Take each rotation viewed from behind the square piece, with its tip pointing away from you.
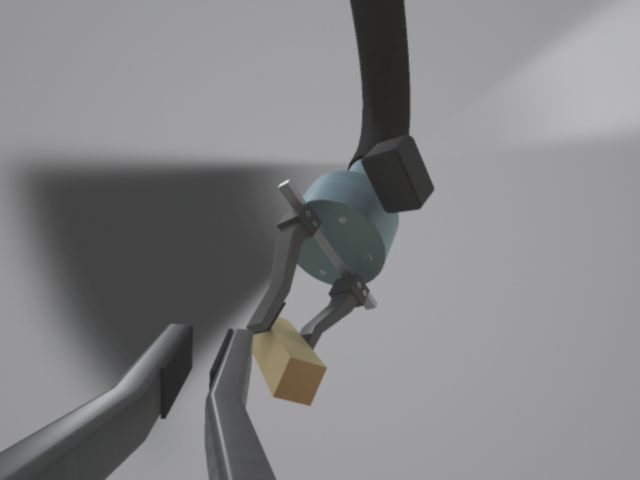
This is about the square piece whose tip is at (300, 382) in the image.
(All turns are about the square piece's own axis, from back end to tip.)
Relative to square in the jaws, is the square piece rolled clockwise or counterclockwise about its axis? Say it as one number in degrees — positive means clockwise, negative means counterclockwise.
29
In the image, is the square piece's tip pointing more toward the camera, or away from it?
toward
